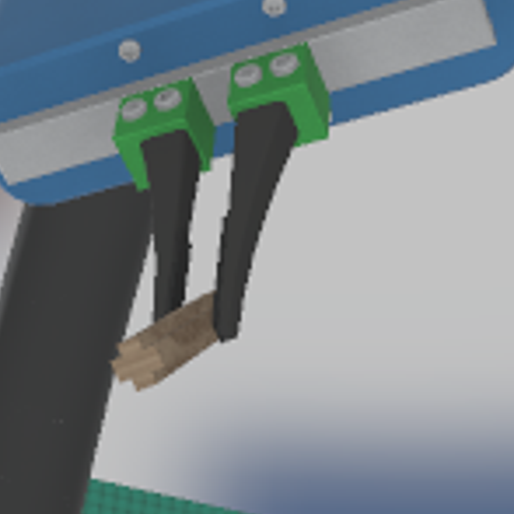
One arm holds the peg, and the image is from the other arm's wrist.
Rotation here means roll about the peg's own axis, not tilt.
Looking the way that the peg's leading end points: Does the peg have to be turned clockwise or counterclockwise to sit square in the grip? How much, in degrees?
Counterclockwise, 7.5°
